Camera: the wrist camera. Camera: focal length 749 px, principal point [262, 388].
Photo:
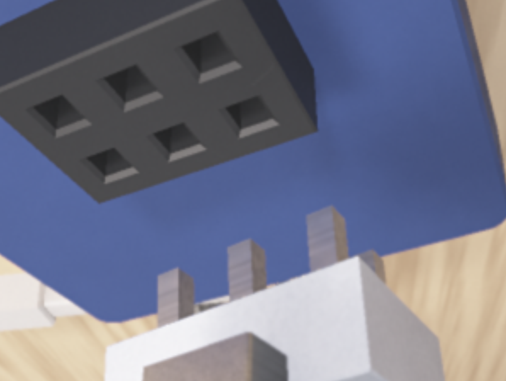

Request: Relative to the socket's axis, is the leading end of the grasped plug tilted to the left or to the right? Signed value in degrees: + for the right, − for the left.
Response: -1
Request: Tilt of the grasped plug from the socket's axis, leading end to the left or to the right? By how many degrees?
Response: left, 1°
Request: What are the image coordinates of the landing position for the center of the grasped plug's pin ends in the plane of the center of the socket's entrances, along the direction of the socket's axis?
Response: [266, 147]
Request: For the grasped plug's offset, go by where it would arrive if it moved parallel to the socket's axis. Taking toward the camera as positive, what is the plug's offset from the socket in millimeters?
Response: -5.9 mm
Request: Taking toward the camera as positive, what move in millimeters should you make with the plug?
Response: 5.9 mm
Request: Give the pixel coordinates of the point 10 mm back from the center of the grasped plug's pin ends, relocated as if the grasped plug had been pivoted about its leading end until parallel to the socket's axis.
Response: [272, 332]
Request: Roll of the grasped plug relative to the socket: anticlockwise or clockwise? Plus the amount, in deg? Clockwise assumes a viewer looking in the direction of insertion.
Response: anticlockwise, 8°
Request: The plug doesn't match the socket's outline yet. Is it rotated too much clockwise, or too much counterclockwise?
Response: It's rotated too much counterclockwise.
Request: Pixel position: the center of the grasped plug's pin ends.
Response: [270, 268]
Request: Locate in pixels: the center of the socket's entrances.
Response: [154, 117]
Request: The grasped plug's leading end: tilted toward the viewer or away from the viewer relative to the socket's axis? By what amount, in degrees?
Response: away, 1°
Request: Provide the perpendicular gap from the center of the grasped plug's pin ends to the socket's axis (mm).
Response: 17.3 mm
